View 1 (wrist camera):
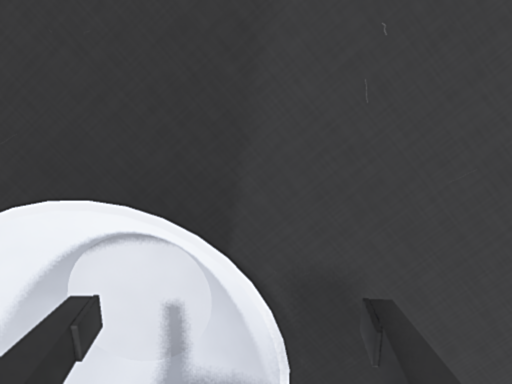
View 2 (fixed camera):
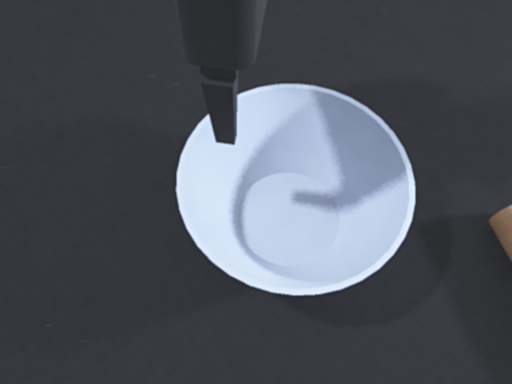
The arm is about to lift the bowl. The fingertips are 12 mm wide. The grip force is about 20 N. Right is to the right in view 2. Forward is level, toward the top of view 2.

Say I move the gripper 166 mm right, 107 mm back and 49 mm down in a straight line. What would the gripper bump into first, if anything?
The bowl
